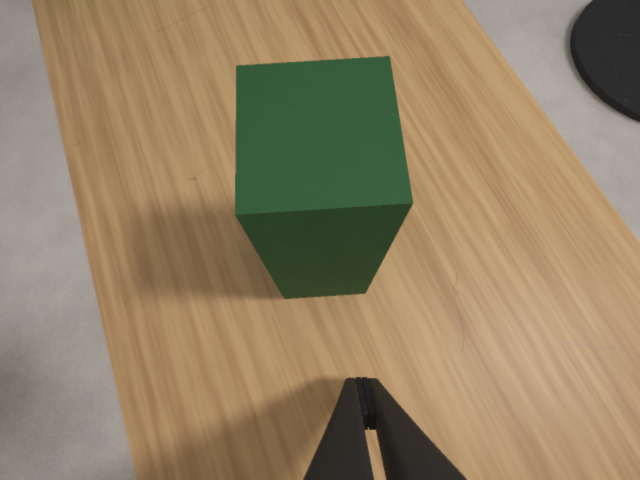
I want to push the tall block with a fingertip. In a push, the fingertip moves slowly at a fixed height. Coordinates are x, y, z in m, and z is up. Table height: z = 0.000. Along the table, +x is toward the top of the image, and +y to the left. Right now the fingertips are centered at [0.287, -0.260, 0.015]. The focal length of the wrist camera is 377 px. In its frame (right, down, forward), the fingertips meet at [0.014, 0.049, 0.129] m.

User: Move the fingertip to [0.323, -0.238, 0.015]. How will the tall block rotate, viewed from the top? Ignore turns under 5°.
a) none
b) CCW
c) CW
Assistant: c

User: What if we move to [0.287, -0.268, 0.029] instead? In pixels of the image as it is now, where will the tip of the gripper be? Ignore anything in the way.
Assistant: [391, 385]

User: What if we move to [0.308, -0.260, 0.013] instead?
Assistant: [358, 320]

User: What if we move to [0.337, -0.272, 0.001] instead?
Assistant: [380, 254]

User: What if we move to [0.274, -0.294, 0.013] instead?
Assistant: [461, 423]
